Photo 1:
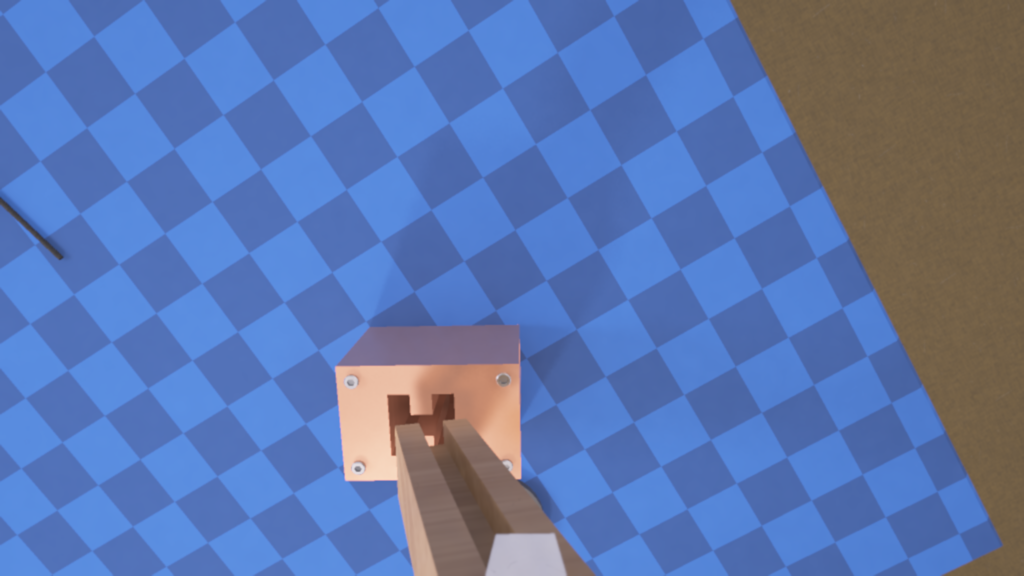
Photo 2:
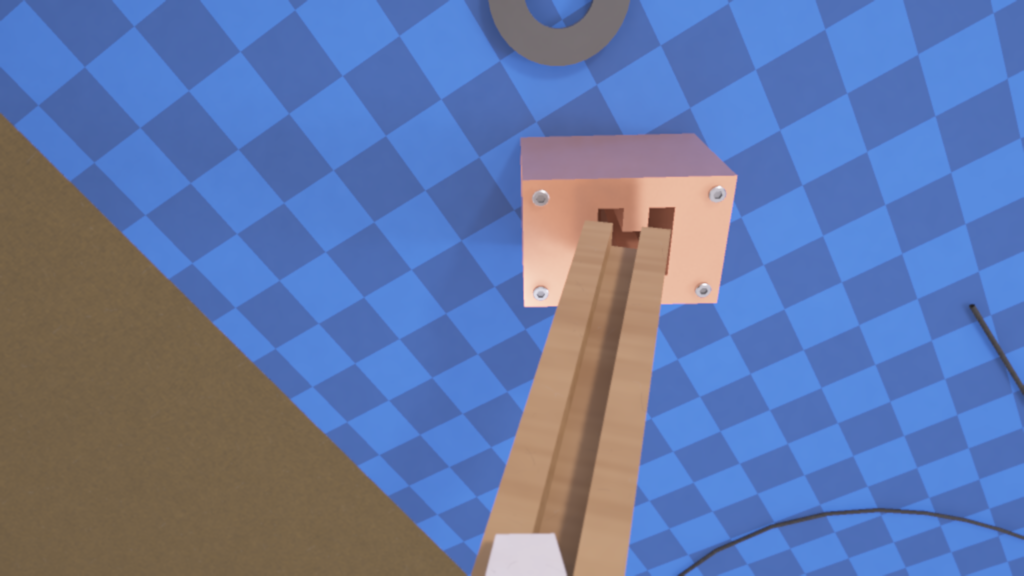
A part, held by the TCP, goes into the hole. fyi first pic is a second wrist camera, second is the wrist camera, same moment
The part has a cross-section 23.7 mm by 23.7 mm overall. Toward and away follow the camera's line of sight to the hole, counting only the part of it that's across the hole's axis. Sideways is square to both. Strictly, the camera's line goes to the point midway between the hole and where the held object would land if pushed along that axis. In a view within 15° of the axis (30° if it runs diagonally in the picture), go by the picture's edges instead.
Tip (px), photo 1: [432, 457]
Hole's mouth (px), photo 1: [422, 425]
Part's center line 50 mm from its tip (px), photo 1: [457, 512]
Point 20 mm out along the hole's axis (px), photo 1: [412, 452]
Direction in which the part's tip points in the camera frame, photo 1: [-0.25, -0.01, 0.97]
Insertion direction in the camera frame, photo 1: [0.02, -0.22, 0.98]
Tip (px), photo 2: [624, 258]
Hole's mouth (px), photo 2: [633, 243]
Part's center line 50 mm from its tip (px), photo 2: [596, 387]
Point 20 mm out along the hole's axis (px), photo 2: [645, 271]
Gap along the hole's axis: 17.7 mm
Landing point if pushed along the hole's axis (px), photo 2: [615, 234]
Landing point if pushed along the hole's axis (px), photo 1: [439, 433]
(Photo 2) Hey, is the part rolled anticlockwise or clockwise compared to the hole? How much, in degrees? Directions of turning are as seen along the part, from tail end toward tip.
0°
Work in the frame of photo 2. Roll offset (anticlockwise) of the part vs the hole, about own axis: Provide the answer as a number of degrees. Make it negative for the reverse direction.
0
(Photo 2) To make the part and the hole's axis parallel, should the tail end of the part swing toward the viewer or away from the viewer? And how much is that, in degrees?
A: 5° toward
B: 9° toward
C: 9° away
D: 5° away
A
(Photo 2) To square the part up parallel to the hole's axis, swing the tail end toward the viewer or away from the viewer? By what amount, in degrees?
Toward, 5°
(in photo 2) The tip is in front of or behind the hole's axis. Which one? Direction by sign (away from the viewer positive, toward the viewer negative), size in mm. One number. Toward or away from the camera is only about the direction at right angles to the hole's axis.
-5.4
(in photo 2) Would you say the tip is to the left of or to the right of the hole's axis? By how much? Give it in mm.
Left, 4.4 mm
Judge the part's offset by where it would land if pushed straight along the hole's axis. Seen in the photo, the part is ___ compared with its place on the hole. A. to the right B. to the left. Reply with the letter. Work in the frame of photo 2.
B
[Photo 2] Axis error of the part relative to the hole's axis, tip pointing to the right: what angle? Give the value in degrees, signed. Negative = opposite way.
19
